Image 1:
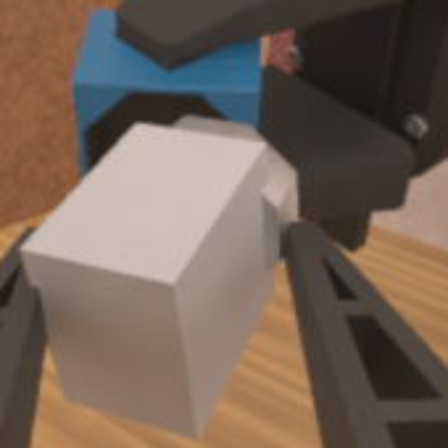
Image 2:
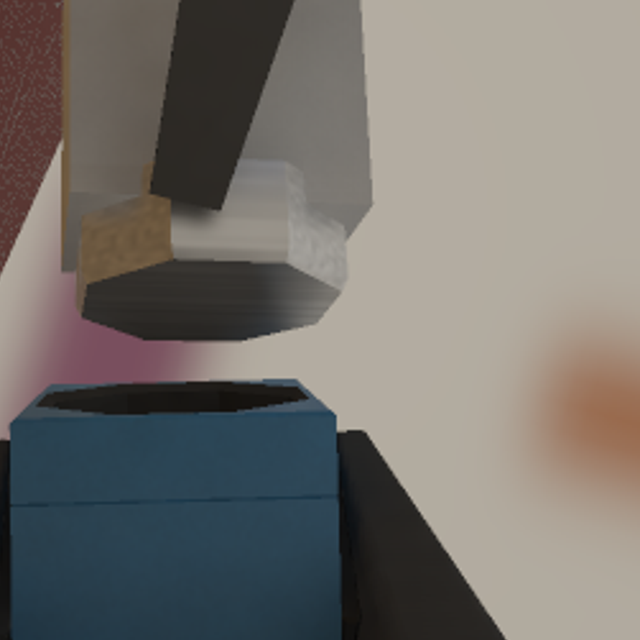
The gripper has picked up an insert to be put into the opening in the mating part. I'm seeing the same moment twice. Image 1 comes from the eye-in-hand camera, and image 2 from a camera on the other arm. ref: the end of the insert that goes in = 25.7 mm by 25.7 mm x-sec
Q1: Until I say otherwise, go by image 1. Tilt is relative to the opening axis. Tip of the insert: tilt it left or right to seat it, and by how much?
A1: Left by 20.6°

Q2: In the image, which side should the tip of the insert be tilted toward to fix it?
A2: Left

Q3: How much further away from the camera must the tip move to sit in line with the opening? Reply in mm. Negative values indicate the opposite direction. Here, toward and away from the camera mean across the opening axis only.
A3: 4.3

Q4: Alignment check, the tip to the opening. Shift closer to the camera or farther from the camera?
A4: farther

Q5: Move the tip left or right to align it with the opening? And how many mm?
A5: left, 10.3 mm

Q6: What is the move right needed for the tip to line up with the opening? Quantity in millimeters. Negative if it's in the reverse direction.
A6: -10.3
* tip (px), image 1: (225, 185)
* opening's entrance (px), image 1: (165, 162)
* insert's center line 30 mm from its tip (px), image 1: (142, 305)
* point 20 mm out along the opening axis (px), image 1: (154, 239)
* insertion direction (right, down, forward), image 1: [0.08, -0.71, 0.70]
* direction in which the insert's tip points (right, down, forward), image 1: [0.43, -0.64, 0.63]
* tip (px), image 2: (208, 305)
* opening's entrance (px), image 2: (173, 396)
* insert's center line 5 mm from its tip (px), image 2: (207, 257)
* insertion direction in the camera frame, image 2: [0.02, 1.00, -0.04]
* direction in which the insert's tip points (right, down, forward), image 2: [0.02, 0.92, -0.39]
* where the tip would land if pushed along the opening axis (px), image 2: (210, 407)
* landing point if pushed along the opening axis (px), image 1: (227, 147)
